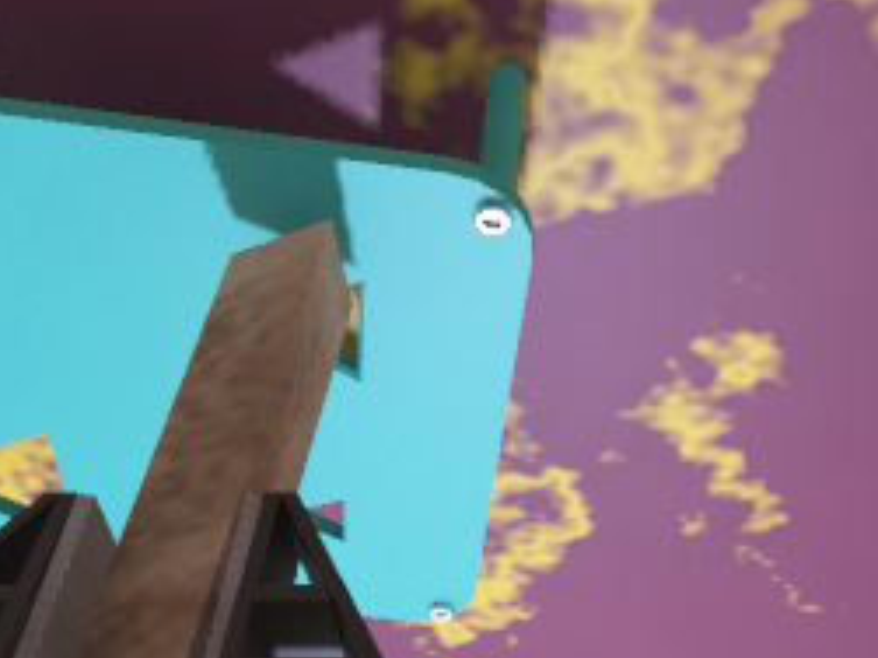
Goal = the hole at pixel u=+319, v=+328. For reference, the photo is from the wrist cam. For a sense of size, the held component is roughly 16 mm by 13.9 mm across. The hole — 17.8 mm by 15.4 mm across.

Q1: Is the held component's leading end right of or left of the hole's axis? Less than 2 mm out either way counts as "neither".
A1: Left
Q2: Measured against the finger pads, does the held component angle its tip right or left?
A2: Right
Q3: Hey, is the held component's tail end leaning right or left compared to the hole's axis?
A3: Left
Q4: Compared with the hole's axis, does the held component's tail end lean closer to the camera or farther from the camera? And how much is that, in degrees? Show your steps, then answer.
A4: Tip at [305, 260]
30 mm back along its center line: [232, 476]
If it were straight, that would be at [250, 458]
The difference has a component of 24.2 px farther from the camera
At about 5.63 px/mm, that's 24.2 / 5.63 = 4.3 mm
Its tail end leans asin(4.3 / 30) = 8° that way, so its tip points closer to the camera
Final answer: Farther, 8 deg
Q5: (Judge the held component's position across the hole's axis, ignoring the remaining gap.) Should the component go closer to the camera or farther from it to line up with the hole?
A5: Farther
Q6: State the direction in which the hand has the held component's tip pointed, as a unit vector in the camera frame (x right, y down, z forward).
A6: [0.12, -0.79, 0.60]
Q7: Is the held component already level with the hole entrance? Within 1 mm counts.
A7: No
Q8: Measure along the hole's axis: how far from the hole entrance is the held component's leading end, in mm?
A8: 4.5 mm
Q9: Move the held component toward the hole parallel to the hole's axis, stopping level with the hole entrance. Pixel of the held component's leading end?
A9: [312, 236]
